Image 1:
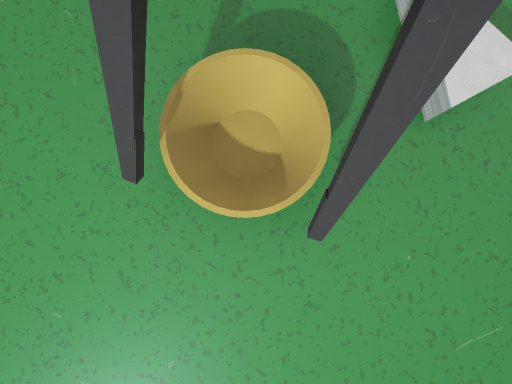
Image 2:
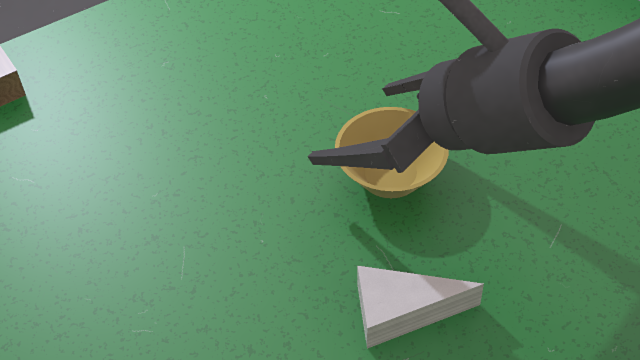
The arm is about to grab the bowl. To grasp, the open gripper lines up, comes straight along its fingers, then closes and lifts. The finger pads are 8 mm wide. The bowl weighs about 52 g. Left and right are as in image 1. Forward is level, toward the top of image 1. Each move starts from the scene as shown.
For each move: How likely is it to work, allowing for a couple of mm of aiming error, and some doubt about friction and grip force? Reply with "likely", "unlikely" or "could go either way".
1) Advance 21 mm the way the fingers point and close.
unlikely
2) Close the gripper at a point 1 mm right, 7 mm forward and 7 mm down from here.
unlikely
